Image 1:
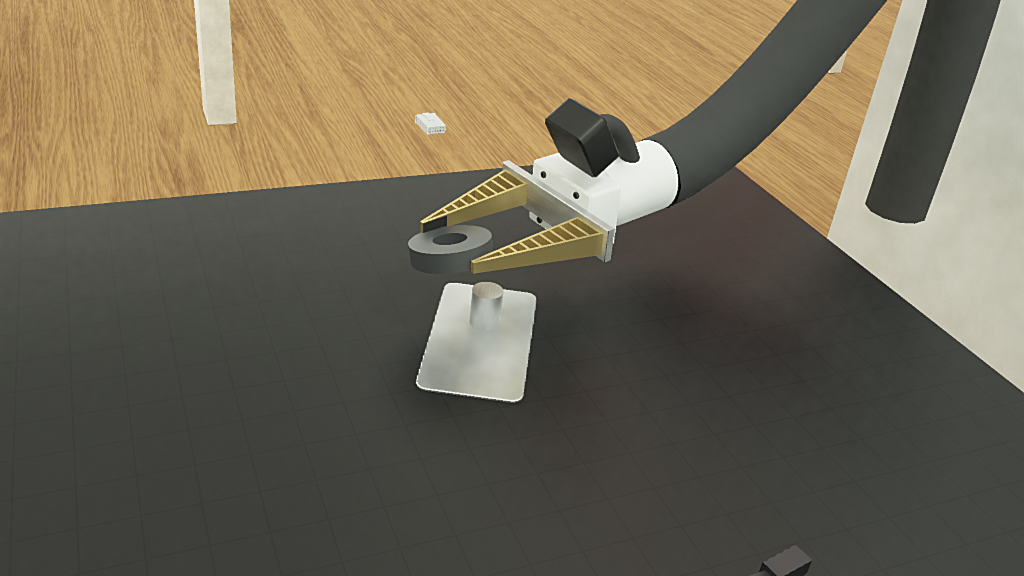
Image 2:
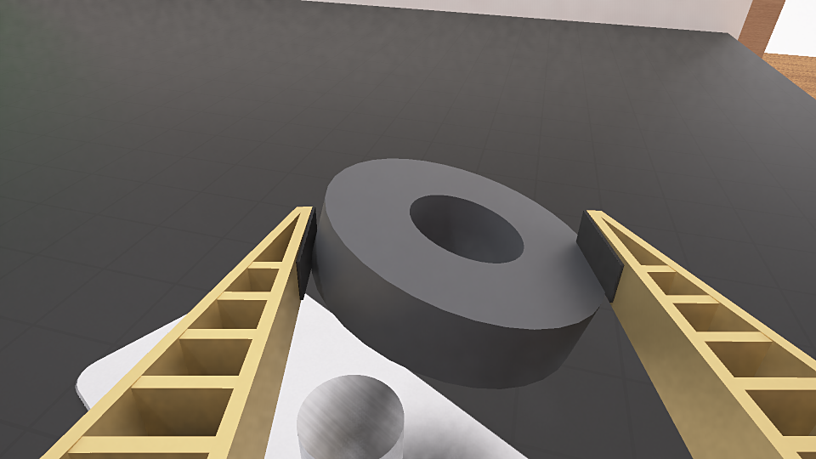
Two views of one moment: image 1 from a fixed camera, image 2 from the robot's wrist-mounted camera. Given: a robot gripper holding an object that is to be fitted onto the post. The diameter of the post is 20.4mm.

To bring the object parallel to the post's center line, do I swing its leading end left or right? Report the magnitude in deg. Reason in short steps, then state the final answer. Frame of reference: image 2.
Leading end at [444, 281]
10 mm back along its center line: [461, 240]
If it were straight, that would be at [448, 239]
The difference has a component of 13.4 px right
At about 5.32 px/mm, that's 13.4 / 5.32 = 2.5 mm
Its upper end leans asin(2.5 / 10) = 14° that way, so its leading end points left
So: right, 14°

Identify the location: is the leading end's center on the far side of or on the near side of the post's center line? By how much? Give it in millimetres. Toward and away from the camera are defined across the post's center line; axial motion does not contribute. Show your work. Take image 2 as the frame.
Image 2: leading end at [444, 281], post at [350, 417]
Image 1: leading end at [452, 258], post at [487, 290]
Let g be the gap along the axis, d the offset away from image 2's camera, and s the offset to the right in image 2
s ≈ 17.4 mm
In image 2 it looks 23.5 mm out along the axis: 0.59 g + 0.8 d - 0.12 s = 23.5
In image 1 it looks 17.9 mm out along the axis: 0.84 g - 0.34 d + 0.43 s = 17.9
Solving: g = 19.5 mm, d = 17.6 mm
So: far side, 17.6 mm
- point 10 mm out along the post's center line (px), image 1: [489, 277]
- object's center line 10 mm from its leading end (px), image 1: [450, 243]
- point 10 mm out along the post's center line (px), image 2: [349, 382]
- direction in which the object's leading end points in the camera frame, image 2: [-0.28, 0.82, 0.50]
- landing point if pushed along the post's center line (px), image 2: [438, 349]
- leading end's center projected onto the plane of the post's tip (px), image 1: [450, 284]

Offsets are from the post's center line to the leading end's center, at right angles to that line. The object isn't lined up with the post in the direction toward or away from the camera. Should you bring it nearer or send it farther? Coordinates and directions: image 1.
Nearer
